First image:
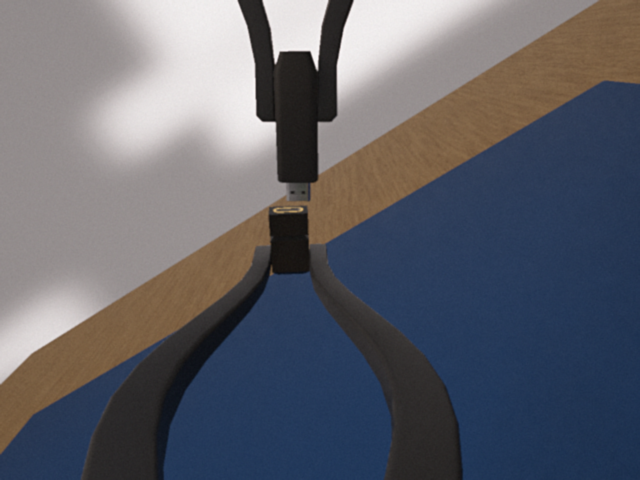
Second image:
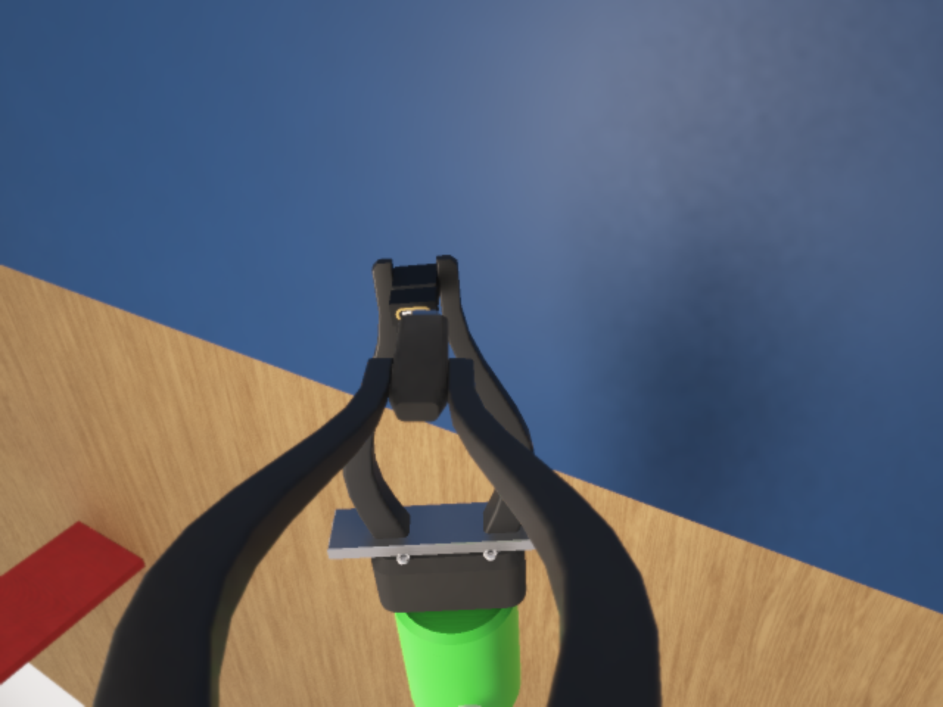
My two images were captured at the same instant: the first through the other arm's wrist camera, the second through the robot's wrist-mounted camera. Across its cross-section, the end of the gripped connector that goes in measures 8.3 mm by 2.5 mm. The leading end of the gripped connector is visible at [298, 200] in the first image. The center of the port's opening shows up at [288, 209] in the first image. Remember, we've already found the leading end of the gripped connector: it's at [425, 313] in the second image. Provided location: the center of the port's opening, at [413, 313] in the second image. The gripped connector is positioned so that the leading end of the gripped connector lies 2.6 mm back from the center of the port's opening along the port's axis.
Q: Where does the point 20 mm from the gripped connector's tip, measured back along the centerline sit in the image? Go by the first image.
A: [297, 142]

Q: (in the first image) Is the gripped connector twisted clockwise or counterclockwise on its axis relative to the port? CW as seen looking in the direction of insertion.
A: Clockwise

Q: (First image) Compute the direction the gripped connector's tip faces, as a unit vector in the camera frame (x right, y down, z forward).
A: [0.01, 0.95, 0.32]

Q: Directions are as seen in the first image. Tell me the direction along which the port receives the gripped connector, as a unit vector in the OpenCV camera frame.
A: [0.02, 0.91, 0.41]

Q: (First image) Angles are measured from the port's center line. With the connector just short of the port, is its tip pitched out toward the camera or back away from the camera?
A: Out toward the camera

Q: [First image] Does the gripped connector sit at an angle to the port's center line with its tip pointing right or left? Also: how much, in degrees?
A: Left, 1.1°

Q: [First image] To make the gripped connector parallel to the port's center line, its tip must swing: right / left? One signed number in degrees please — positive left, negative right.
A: -1.1

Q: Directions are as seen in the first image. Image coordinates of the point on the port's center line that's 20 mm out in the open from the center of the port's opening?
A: [285, 152]

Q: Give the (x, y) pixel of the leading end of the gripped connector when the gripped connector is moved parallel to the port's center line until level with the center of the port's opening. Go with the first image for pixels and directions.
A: [298, 208]

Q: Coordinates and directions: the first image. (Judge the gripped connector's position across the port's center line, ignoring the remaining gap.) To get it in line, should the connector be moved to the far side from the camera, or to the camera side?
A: To the camera side, 1.4 mm.

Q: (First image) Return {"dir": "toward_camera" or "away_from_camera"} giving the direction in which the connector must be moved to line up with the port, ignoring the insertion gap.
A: {"dir": "toward_camera"}

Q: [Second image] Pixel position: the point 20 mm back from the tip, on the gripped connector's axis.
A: [422, 349]

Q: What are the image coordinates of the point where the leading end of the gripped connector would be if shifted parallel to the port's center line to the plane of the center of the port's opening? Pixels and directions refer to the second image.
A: [425, 308]

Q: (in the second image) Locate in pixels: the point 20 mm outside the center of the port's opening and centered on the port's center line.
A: [409, 354]

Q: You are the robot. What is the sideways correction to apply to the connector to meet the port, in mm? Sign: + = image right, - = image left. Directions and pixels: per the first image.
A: -3.7 mm

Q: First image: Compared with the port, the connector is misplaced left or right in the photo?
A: Right
